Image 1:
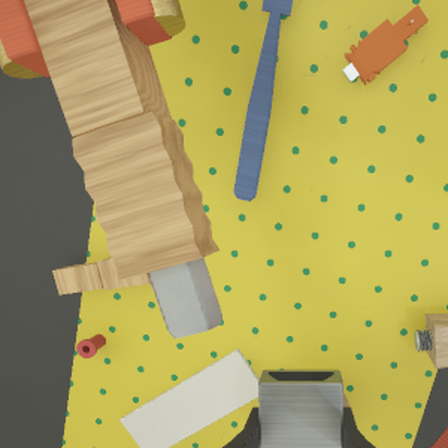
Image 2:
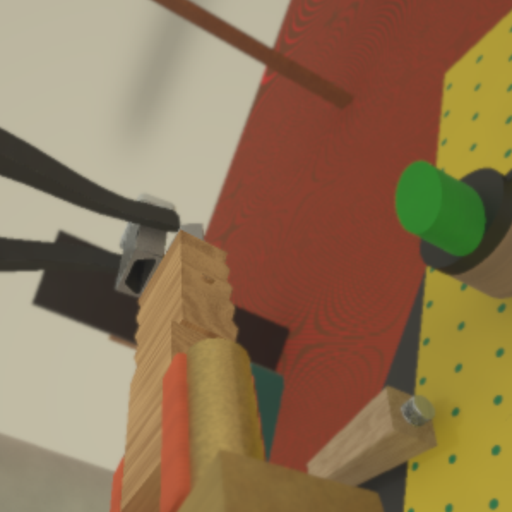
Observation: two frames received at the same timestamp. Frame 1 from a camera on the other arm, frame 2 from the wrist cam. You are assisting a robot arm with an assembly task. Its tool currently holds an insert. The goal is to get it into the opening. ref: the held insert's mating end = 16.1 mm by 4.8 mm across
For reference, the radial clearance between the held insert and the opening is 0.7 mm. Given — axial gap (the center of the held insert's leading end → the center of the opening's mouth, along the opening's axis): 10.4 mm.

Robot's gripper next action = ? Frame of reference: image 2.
Swing the insert's back end 3° left and 15° away from the camera, pivoting on its tip. Turn it 7° counterclockwise, as seen from its back end. Move the insert 10.7 mm left and 26.2 mm away from the camera. Then guide it straight in.
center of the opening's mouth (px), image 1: [301, 376]
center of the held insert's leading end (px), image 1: [194, 332]
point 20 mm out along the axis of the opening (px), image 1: [300, 299]
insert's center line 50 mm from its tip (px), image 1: [129, 141]
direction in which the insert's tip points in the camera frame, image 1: [0.27, 0.95, 0.16]
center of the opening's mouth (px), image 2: [138, 274]
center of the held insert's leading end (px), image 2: [180, 241]
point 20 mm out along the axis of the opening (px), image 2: [130, 323]
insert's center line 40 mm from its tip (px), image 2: [182, 329]
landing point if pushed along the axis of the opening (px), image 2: [183, 215]
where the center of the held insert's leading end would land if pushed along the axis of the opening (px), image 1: [195, 370]
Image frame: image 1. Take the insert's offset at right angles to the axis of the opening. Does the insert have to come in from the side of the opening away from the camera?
Yes
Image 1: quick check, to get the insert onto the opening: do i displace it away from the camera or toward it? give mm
toward the camera, 8.3 mm
